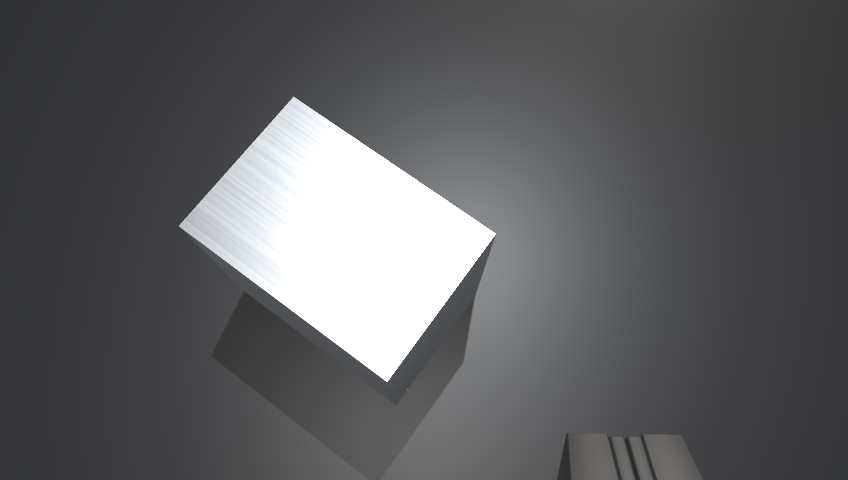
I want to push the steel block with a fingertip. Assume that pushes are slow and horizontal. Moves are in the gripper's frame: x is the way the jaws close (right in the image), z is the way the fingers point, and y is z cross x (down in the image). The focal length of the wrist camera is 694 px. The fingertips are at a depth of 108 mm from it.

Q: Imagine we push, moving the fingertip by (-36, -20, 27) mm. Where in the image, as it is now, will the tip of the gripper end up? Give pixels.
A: (391, 255)

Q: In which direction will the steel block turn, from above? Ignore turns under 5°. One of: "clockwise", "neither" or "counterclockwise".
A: counterclockwise

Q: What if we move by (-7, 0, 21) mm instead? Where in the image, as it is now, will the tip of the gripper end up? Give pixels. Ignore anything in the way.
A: (551, 366)
